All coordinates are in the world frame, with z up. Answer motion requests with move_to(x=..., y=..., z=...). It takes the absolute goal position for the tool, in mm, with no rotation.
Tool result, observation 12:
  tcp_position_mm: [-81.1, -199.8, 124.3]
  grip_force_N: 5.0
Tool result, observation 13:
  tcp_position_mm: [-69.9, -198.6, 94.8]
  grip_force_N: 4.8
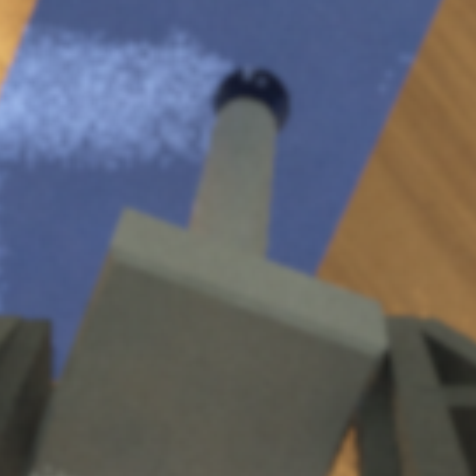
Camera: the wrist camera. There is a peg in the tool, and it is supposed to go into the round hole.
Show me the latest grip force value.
4.8 N

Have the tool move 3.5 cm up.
move_to(x=-69.9, y=-198.6, z=129.8)
